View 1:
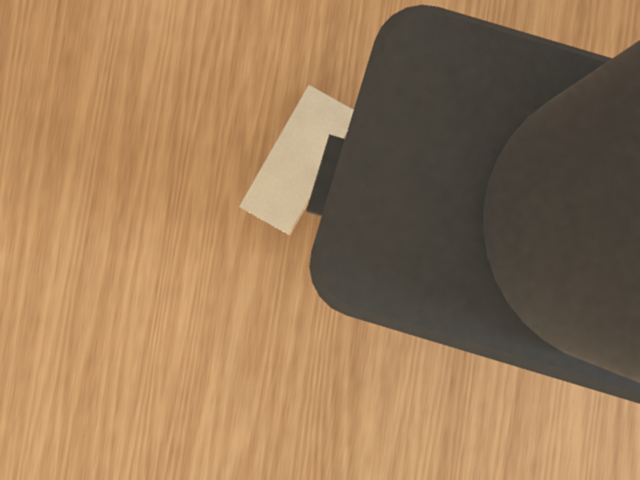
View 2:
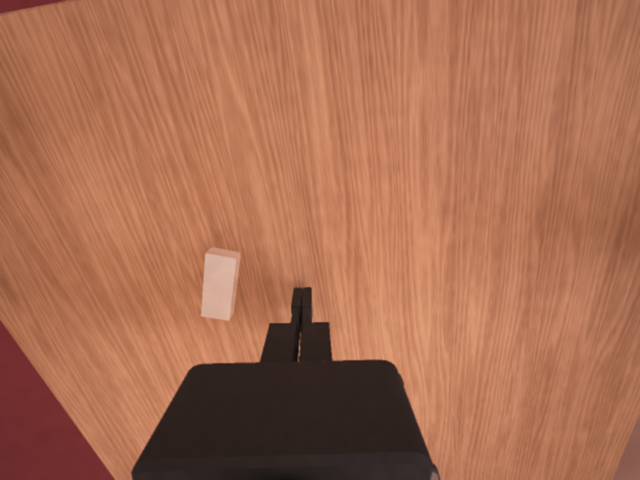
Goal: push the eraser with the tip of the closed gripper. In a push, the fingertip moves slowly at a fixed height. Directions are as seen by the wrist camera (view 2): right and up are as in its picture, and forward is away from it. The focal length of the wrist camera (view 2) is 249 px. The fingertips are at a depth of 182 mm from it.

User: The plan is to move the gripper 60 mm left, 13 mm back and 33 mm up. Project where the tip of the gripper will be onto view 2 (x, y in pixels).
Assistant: [213, 255]

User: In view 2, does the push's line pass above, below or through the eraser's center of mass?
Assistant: Above it

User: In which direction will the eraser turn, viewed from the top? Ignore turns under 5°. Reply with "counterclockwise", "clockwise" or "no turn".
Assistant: counterclockwise

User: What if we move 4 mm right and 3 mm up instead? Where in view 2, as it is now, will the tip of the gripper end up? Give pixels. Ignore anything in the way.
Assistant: [308, 295]

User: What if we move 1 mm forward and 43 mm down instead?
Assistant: [303, 358]

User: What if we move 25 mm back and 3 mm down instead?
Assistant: [300, 313]
